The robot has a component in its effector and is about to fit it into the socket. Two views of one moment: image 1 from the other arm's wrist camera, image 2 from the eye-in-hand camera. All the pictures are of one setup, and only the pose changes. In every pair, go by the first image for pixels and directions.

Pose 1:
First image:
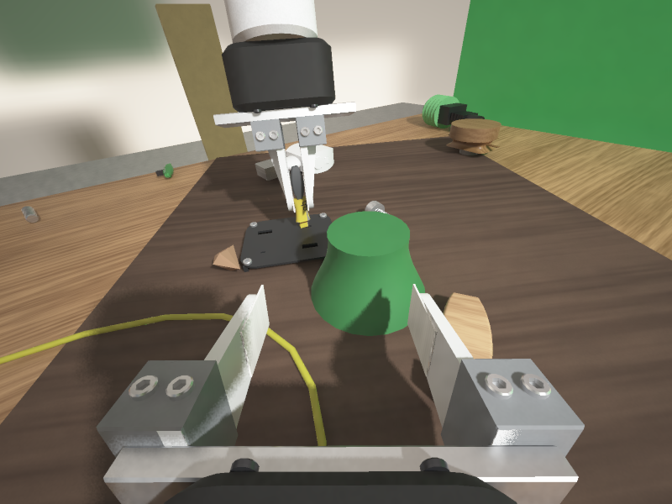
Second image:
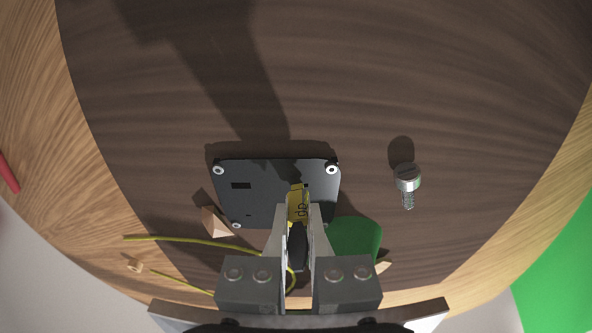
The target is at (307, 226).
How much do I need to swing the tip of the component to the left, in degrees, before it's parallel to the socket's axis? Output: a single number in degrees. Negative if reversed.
0.0

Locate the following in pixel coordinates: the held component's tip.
(304, 226)

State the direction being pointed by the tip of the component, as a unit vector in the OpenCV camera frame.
[0.06, 0.80, 0.60]

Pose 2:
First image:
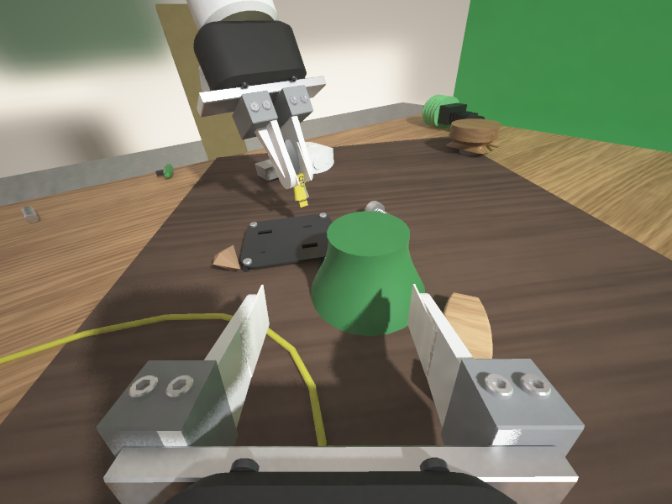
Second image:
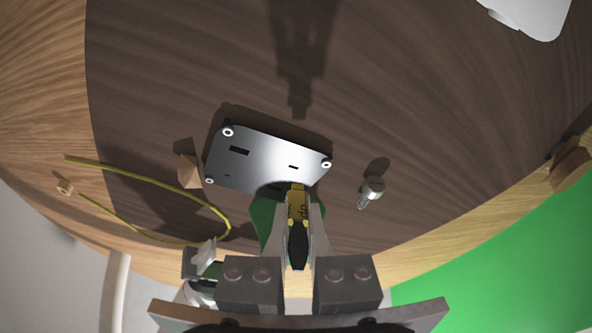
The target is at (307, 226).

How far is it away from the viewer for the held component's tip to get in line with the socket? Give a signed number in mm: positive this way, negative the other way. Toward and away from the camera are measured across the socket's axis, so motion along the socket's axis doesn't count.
-5.0

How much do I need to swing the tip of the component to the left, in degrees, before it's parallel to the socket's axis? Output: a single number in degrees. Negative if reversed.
5.9

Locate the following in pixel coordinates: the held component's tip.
(303, 205)

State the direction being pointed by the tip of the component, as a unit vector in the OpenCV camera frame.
[0.19, 0.87, 0.46]

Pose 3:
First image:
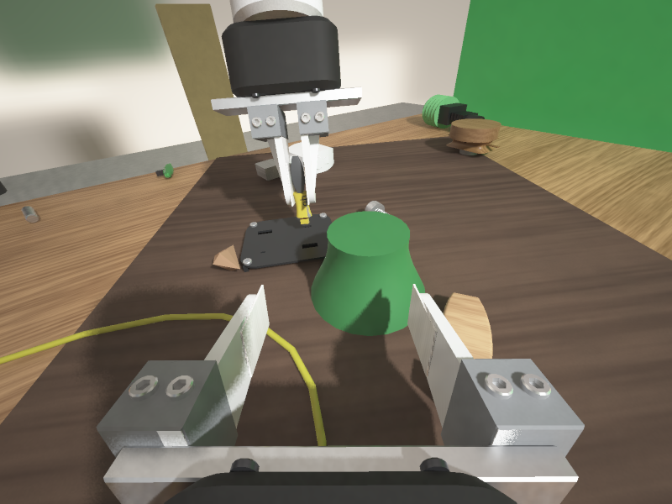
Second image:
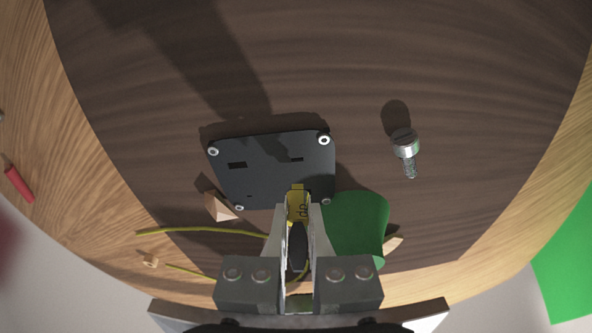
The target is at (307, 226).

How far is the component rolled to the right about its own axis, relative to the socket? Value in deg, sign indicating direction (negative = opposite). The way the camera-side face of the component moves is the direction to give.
-6.0

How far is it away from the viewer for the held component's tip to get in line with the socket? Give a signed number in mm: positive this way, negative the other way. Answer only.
10.0

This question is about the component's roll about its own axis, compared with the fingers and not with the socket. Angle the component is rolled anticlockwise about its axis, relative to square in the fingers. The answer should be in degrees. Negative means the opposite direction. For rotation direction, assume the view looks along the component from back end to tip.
0.0

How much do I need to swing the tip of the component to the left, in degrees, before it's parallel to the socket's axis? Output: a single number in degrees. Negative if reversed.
0.2

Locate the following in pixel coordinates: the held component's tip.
(305, 223)

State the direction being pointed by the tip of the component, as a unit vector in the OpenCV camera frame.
[0.07, 0.82, 0.57]

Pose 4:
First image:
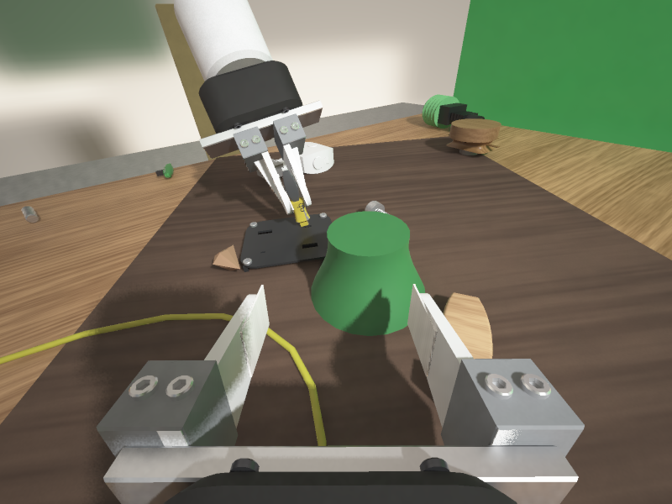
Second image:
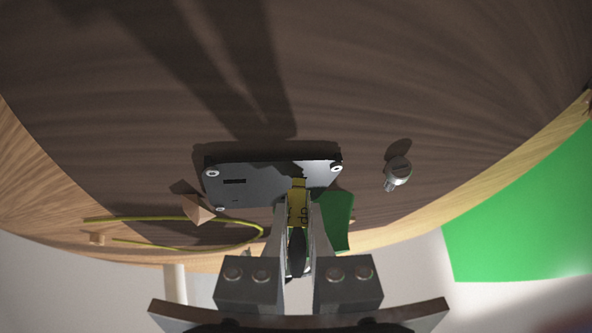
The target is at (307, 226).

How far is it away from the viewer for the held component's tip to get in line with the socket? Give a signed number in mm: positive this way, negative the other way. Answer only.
-1.4

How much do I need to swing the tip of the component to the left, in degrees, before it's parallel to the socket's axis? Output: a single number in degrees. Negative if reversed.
8.6

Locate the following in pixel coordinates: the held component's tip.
(304, 224)

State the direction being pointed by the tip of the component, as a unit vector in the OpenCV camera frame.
[0.18, 0.66, 0.73]

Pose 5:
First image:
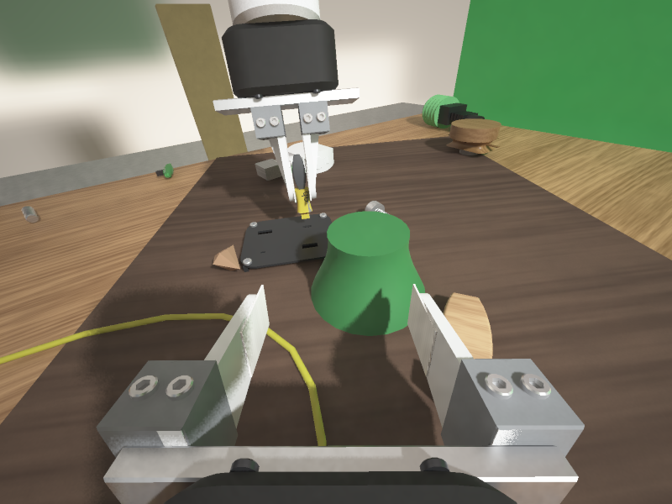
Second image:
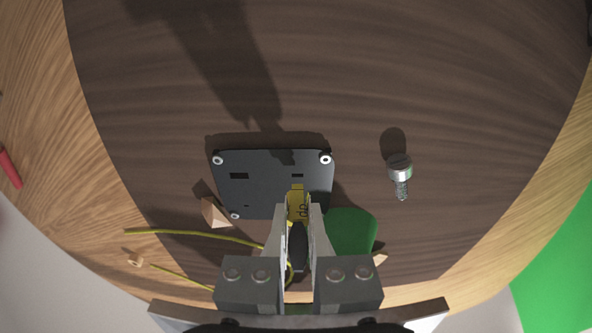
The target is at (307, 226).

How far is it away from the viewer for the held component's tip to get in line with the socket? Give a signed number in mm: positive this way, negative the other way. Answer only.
0.0

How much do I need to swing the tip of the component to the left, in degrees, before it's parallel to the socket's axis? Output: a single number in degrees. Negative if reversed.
0.0

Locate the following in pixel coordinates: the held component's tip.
(305, 217)

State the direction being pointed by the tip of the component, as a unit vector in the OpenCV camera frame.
[0.06, 0.80, 0.60]
